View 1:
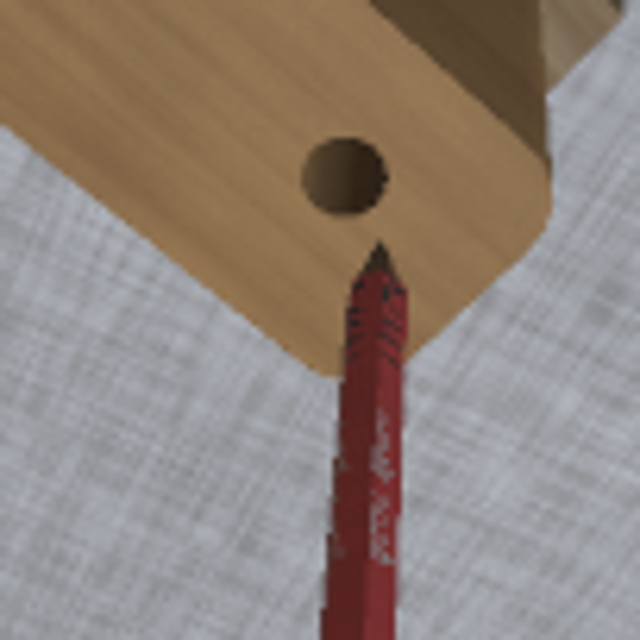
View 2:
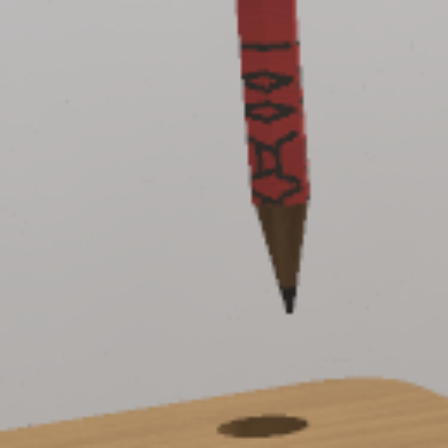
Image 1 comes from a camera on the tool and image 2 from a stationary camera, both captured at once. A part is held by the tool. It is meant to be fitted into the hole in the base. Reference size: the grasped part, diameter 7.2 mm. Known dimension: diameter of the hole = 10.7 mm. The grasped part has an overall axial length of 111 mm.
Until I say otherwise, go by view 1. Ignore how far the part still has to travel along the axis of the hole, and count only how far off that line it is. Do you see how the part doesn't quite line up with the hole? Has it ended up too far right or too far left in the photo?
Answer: It's ended up too far right.
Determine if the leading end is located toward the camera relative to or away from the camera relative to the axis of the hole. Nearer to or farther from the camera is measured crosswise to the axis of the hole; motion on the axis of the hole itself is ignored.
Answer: Away
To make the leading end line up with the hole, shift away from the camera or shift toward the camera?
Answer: Toward
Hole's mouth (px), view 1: (344, 177)
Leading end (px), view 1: (380, 242)
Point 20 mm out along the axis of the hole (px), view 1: (335, 255)
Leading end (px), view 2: (290, 313)
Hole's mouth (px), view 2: (262, 426)
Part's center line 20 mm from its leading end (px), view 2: (276, 138)
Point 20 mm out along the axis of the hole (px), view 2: (247, 254)
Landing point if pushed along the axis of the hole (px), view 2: (299, 417)
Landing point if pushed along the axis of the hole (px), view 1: (384, 195)
